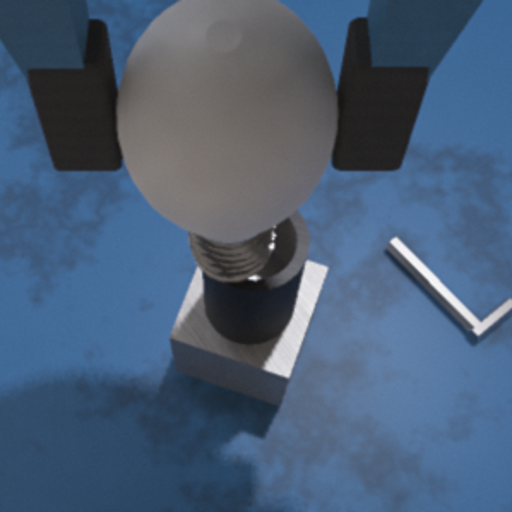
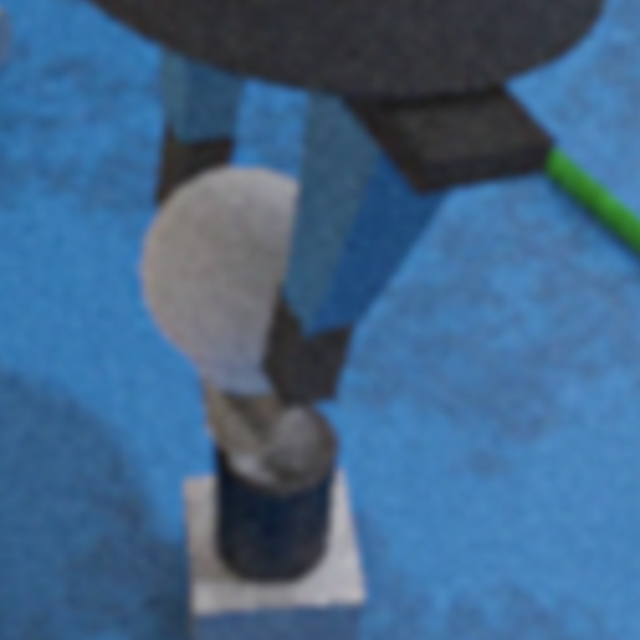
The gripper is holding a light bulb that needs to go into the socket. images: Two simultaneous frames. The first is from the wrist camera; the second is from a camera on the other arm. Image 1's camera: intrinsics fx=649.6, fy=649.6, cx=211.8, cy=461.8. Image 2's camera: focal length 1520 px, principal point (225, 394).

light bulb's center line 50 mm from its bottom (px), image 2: (238, 207)
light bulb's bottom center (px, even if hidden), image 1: (231, 245)
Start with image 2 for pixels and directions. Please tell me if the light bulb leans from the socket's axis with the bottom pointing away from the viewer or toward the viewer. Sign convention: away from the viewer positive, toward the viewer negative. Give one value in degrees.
0
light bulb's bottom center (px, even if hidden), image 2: (252, 421)
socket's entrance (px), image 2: (275, 443)
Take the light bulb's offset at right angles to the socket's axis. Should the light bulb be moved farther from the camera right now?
No
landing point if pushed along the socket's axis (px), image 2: (252, 428)
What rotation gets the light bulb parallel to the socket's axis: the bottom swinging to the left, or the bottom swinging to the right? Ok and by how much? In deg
left, 3 deg
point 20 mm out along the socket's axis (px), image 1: (260, 178)
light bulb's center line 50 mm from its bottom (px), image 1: (224, 52)
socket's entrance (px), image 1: (254, 240)
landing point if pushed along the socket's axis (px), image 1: (231, 250)
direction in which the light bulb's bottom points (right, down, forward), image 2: [0.06, 0.66, 0.75]
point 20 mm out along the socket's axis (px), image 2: (279, 366)
